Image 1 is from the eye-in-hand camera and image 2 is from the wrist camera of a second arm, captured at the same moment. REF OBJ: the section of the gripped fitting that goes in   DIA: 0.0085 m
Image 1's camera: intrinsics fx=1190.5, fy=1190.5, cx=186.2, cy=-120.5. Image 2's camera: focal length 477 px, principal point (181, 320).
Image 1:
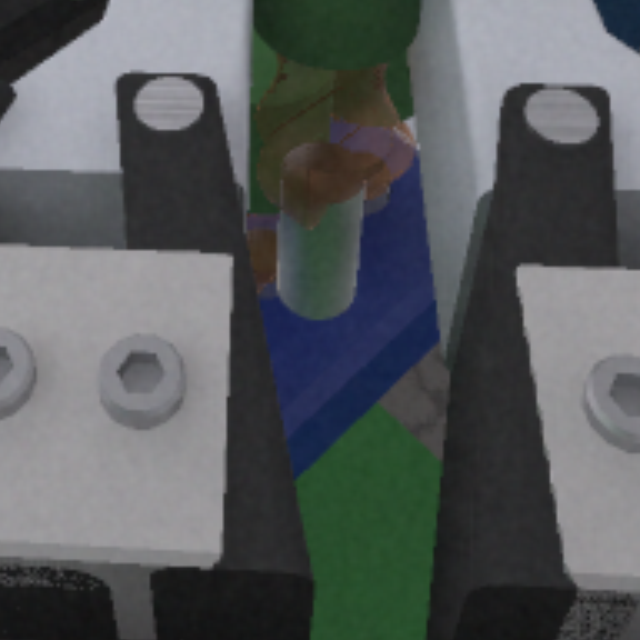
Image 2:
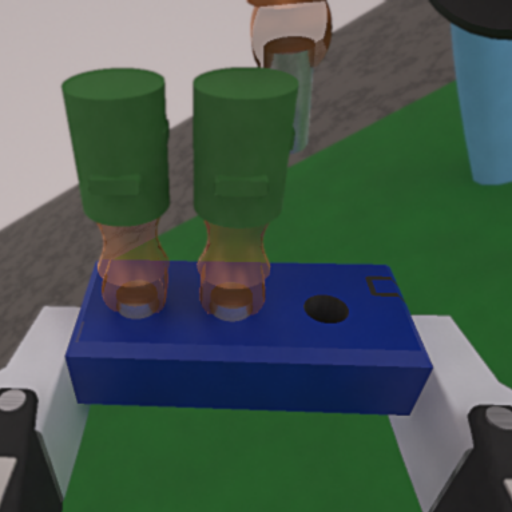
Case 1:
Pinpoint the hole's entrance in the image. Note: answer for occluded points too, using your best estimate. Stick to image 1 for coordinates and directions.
(153, 358)

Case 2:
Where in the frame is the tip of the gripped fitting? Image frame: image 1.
(315, 288)

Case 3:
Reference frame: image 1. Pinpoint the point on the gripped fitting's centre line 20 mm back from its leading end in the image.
(324, 154)

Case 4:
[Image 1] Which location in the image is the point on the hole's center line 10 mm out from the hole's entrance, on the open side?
(149, 316)

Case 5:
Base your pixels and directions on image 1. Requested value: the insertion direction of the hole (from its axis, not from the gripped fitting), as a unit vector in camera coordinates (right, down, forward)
[0.03, 0.77, 0.64]

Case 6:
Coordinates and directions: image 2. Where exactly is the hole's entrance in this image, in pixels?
(326, 308)

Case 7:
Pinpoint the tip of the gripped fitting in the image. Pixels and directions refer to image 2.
(285, 144)

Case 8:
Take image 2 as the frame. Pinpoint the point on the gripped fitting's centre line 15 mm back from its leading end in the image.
(288, 61)

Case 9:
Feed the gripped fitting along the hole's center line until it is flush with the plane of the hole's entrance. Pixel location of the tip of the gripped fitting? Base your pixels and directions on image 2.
(270, 257)

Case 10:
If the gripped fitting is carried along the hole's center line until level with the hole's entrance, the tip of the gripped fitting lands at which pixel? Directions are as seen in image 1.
(306, 408)

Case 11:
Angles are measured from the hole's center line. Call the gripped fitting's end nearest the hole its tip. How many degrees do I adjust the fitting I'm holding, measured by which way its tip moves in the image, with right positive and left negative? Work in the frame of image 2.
-4°

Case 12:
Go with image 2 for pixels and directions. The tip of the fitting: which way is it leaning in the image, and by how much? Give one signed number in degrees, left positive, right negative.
-4°

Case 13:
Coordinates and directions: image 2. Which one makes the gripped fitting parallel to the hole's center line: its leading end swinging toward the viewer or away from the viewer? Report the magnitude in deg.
Toward, 6°

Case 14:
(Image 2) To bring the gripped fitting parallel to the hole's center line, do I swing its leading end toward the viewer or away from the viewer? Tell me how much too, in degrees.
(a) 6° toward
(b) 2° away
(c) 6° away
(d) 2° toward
a

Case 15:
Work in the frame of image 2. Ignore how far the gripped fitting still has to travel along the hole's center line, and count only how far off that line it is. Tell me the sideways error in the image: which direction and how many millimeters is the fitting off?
Left, 13.3 mm

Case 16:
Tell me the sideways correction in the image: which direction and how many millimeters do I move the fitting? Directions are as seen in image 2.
Right, 13.3 mm

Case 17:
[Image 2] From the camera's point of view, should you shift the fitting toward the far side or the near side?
The near side

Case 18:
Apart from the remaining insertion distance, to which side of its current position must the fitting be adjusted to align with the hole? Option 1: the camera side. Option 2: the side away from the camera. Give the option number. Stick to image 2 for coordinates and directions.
1

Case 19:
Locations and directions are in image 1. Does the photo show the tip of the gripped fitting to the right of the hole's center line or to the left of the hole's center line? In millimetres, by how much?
Right, 19.0 mm
